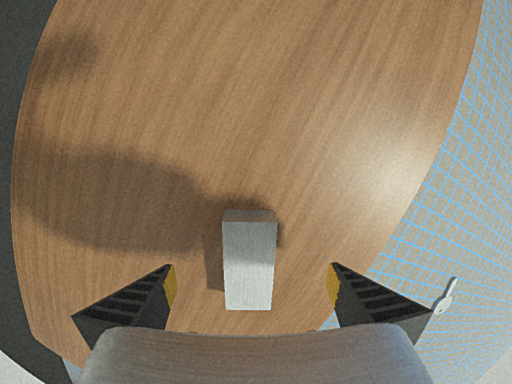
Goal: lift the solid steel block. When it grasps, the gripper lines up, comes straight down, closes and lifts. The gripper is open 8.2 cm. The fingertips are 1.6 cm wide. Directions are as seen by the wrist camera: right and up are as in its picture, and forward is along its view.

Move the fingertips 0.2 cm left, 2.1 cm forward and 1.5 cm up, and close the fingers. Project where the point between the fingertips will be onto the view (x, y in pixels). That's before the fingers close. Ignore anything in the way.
(249, 242)

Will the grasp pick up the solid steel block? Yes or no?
Yes
